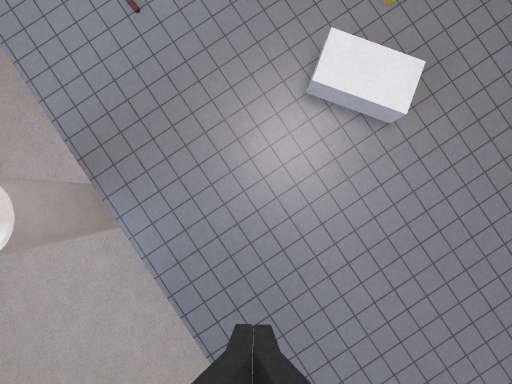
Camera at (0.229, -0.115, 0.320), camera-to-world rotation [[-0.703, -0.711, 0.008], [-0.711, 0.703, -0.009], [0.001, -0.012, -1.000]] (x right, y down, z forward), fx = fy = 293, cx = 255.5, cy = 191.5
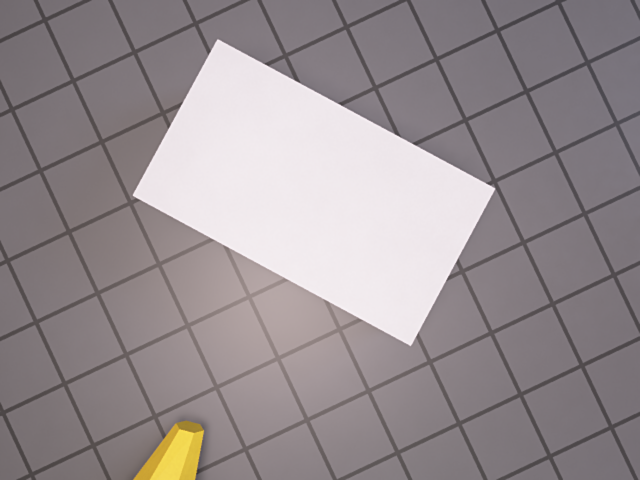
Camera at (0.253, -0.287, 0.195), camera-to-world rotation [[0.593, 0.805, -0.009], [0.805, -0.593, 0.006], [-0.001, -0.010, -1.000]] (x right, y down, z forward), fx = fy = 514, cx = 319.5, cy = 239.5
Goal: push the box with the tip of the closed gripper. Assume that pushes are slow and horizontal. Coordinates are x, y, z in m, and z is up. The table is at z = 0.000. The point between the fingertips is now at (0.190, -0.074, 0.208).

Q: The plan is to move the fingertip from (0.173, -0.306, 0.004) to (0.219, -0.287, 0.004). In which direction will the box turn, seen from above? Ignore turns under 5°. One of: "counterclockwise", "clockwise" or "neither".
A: neither
